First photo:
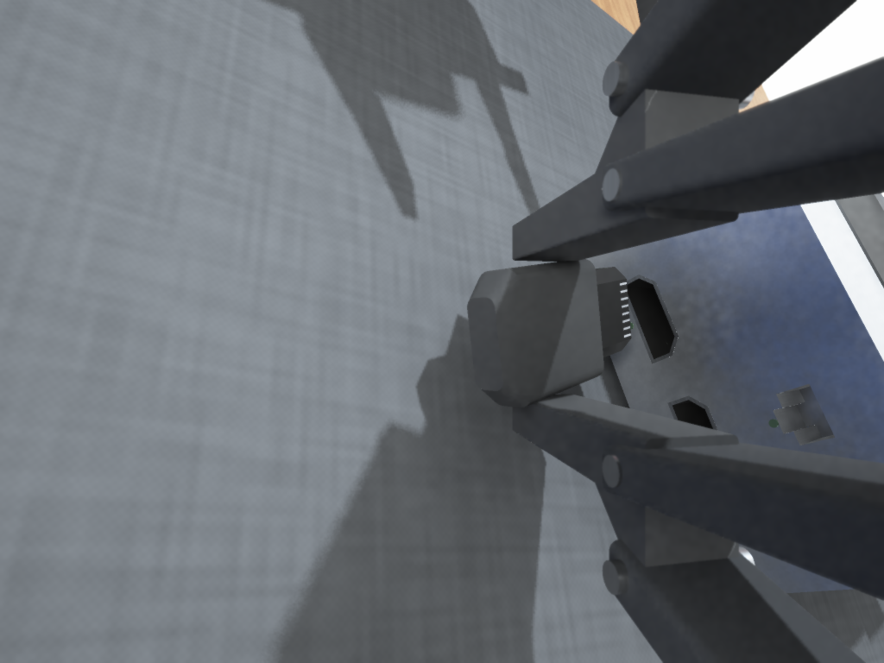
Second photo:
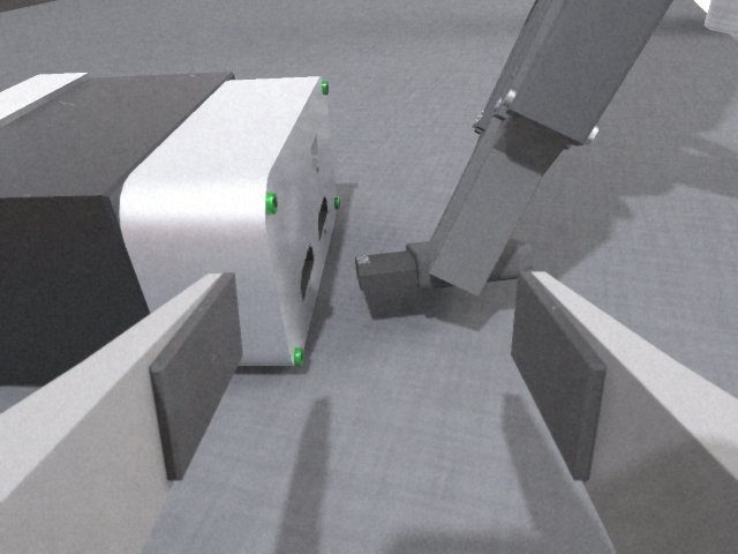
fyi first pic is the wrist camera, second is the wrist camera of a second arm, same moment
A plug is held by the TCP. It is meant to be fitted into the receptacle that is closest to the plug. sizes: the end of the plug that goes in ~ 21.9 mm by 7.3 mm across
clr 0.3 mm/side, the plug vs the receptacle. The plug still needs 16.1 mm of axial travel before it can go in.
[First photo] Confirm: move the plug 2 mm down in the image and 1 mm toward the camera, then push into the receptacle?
No. Swing the plug's back end 9° up in the image and 5° away from the camera, pivoting on its leading end. Roll it 23° counterclockwise, as seen from its back end. Then make that move, and guide it straight in.

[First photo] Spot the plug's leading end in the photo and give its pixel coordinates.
(616, 309)

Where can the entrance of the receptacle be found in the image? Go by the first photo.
(651, 316)

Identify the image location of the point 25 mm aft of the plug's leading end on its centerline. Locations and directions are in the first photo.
(562, 323)

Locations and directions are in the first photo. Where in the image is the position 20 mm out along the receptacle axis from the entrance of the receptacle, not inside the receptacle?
(609, 315)

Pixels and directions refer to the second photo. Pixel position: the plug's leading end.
(357, 271)

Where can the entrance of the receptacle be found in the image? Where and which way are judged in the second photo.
(307, 269)

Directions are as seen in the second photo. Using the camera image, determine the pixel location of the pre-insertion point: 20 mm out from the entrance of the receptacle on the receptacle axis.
(370, 268)

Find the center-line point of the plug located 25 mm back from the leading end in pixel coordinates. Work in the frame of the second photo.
(436, 262)

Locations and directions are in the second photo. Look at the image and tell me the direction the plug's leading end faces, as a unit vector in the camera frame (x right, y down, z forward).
[-0.99, 0.11, -0.05]

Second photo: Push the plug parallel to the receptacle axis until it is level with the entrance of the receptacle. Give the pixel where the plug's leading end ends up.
(306, 272)

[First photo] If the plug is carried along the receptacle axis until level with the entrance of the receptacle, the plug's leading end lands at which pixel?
(648, 310)
